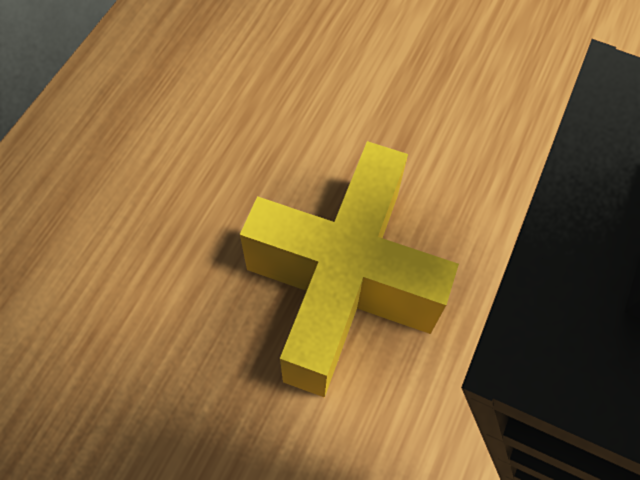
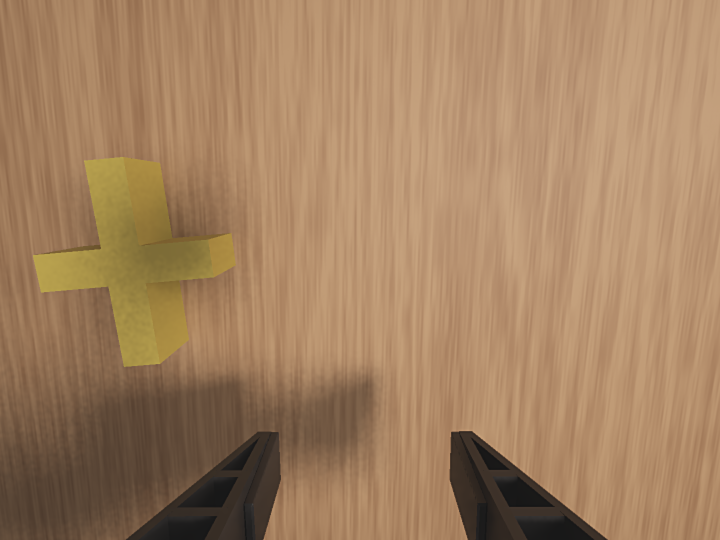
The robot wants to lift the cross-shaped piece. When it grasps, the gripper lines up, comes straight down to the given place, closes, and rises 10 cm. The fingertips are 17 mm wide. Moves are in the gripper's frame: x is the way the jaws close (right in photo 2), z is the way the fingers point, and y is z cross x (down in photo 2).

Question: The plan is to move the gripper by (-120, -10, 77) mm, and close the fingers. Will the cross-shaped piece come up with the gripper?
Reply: No.

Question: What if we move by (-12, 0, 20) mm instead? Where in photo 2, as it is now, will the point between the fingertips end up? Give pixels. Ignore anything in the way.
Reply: (329, 422)

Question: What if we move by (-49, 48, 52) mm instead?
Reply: (257, 484)

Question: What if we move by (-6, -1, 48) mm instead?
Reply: (349, 386)

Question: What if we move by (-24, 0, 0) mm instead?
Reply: (289, 455)

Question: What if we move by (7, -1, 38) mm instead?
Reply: (382, 396)

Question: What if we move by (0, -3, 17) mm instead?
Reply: (364, 418)

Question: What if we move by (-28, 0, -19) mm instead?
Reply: (259, 498)
